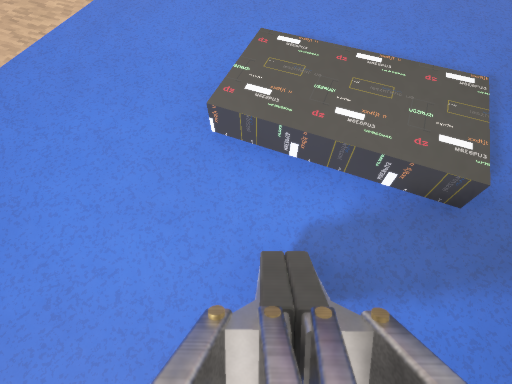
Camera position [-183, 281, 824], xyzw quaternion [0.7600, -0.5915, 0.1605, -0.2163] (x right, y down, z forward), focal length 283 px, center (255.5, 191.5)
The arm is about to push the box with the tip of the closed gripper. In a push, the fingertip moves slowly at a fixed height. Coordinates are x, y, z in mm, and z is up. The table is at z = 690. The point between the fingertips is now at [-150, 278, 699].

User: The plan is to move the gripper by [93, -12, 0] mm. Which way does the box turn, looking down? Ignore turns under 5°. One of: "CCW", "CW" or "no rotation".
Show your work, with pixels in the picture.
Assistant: The push goes from [283, 279] to [334, 130].
In the picture, it goes mostly up.
The center of mass is at [346, 104].
The push's line passes through the center of mass.
Pushing up, through the center of mass, slides it with almost no turn.
Answer: no rotation
